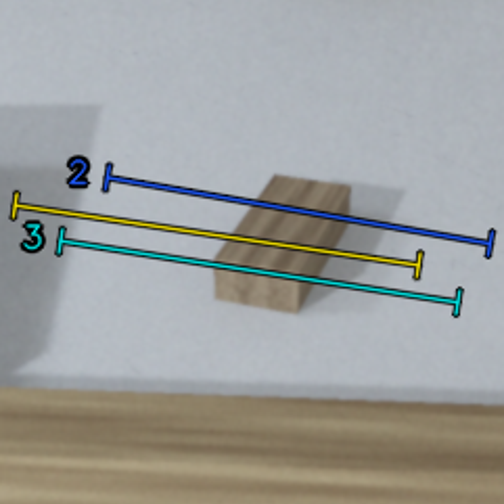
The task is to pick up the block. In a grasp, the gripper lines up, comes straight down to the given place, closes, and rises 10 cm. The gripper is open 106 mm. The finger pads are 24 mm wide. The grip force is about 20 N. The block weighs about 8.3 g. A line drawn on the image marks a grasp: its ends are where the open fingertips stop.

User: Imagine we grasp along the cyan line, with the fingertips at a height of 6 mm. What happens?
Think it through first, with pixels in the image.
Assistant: Open fingertips: (60, 240) and (457, 302)
Way in: clear.
The fingers overlap it by 7 mm from their tips.
Width at the pads: 22 mm
Once gripped, the pads press on it head-on.
Weight: about 8.3 g
Center of mass: (285, 240), 17 mm horizontally from the middle of where it's gripped
The pads can hold that.
Answer: It's held firmly, and lifts cleanly.
